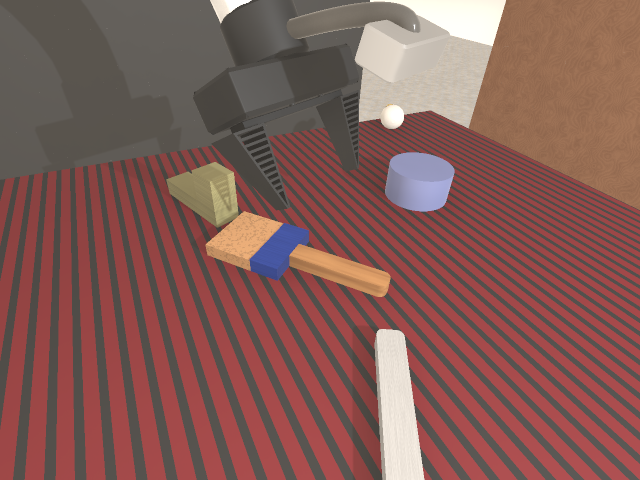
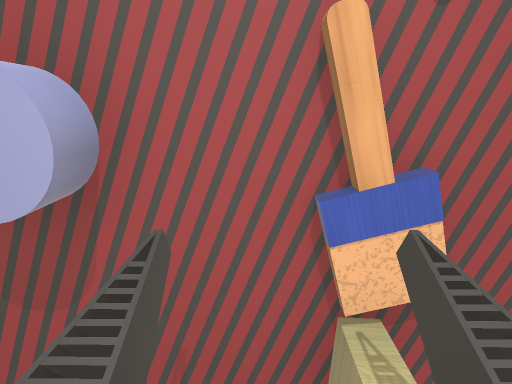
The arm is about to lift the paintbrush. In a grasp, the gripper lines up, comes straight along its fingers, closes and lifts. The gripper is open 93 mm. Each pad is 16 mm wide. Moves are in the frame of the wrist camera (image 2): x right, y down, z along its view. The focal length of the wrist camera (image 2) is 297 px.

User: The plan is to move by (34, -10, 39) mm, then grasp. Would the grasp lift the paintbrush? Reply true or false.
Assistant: false

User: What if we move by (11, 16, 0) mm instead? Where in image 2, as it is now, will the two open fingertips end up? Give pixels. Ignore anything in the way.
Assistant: (195, 282) and (431, 283)

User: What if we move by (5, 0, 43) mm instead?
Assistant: (200, 228) and (372, 228)
